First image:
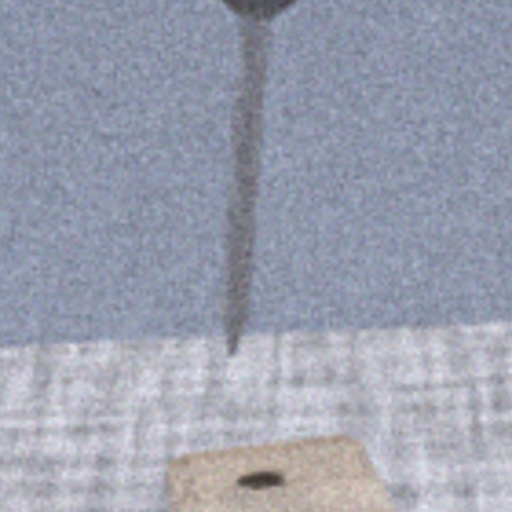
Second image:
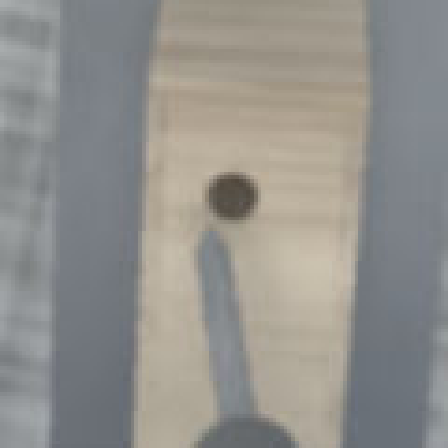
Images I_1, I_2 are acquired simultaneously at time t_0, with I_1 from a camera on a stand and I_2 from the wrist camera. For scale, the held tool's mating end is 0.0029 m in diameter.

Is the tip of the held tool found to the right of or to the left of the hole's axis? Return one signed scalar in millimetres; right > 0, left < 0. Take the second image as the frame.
-2

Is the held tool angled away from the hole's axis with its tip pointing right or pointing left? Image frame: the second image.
left

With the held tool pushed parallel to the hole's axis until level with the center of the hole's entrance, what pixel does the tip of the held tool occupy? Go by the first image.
[239, 473]

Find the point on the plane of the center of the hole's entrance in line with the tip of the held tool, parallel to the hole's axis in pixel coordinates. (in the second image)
[213, 178]

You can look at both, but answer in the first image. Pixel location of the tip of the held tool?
[231, 357]

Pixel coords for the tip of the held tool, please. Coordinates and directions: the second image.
[208, 228]

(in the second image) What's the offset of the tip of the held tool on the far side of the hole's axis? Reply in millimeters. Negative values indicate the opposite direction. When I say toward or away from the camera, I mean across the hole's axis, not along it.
-2

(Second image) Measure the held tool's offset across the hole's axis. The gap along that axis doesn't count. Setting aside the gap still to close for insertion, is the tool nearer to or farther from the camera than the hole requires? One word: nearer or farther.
nearer

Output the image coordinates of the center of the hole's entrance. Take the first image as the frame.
[261, 478]

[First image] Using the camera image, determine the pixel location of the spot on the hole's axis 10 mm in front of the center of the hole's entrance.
[254, 380]

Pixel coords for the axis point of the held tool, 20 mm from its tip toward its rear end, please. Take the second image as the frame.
[227, 348]

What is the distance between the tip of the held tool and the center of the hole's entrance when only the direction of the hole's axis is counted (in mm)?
12

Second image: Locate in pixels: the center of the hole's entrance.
[232, 198]

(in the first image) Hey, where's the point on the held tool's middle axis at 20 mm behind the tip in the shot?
[245, 161]

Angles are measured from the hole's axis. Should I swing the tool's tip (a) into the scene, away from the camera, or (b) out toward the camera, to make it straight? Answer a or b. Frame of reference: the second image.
a

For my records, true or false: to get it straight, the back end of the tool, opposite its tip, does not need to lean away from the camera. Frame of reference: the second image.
True

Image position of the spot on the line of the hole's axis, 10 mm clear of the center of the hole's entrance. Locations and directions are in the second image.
[228, 240]

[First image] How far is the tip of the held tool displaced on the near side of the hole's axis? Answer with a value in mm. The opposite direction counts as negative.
-2

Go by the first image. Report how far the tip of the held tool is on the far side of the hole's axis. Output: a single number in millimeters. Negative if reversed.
2
